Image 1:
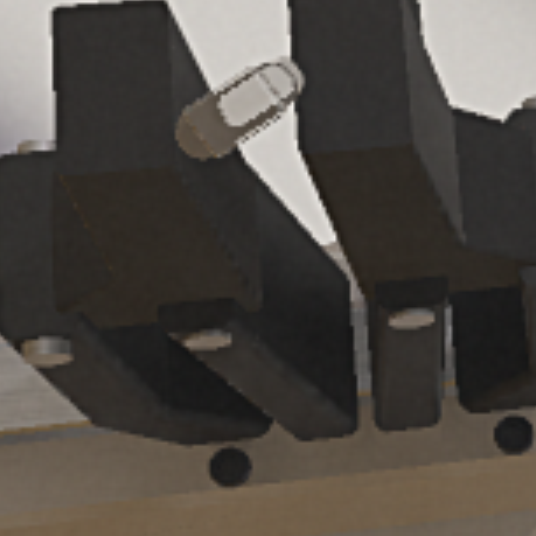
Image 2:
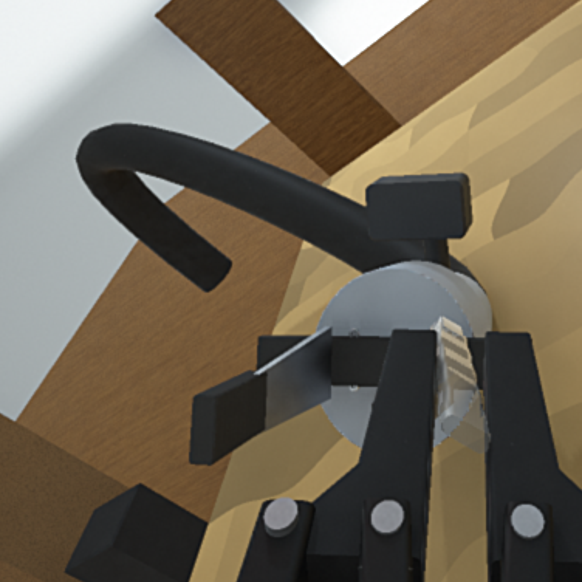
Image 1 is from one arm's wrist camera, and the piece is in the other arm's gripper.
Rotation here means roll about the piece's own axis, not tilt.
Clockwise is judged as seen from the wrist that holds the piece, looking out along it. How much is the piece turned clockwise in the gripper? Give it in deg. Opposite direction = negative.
28.9
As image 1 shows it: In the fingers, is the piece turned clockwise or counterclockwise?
counterclockwise
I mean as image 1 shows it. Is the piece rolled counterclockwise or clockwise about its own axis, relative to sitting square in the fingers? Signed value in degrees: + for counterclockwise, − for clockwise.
28.9
